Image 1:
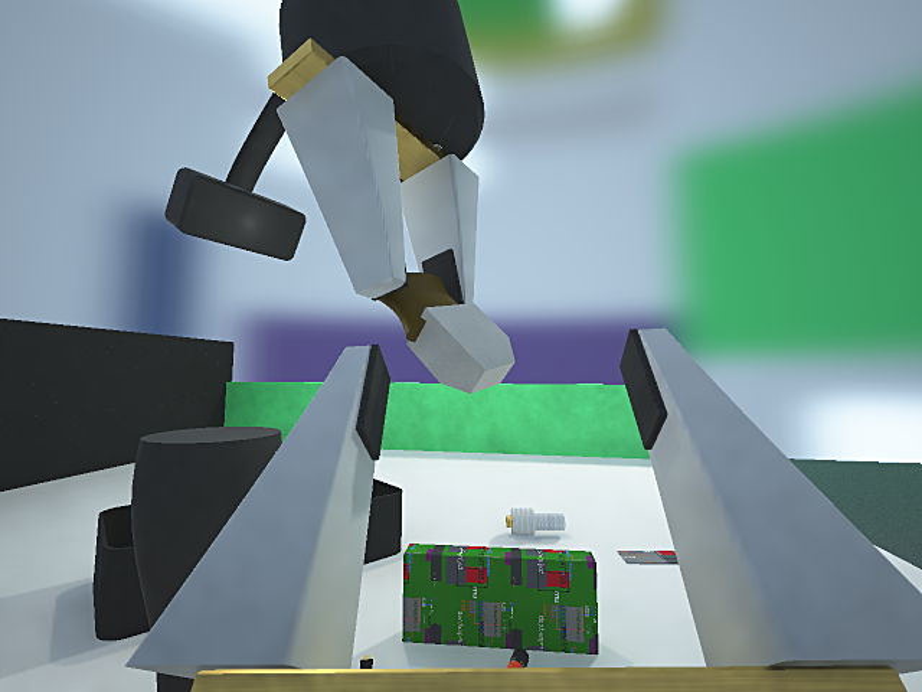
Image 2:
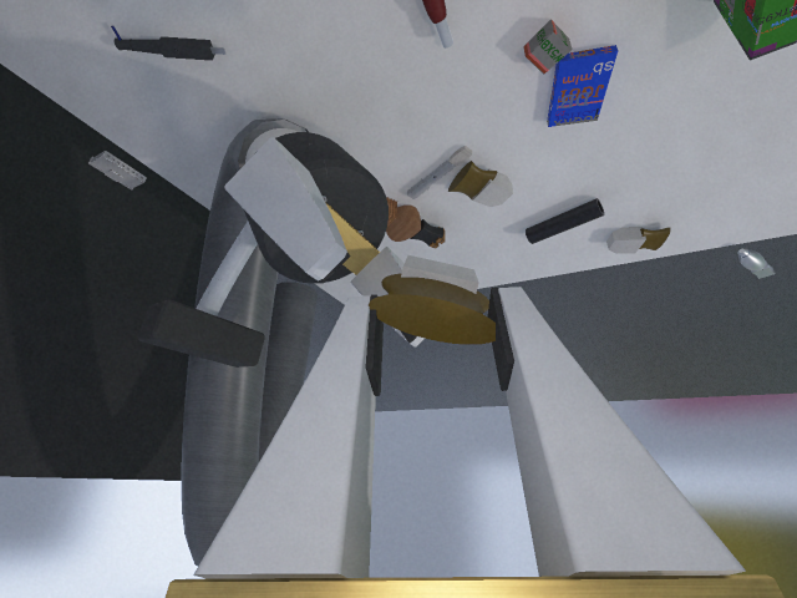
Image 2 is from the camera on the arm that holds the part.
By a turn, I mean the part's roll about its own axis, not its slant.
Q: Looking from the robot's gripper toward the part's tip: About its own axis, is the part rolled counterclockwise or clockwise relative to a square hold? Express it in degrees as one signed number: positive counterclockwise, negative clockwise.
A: -16

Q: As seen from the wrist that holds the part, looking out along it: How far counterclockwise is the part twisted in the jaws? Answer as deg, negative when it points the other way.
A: -16
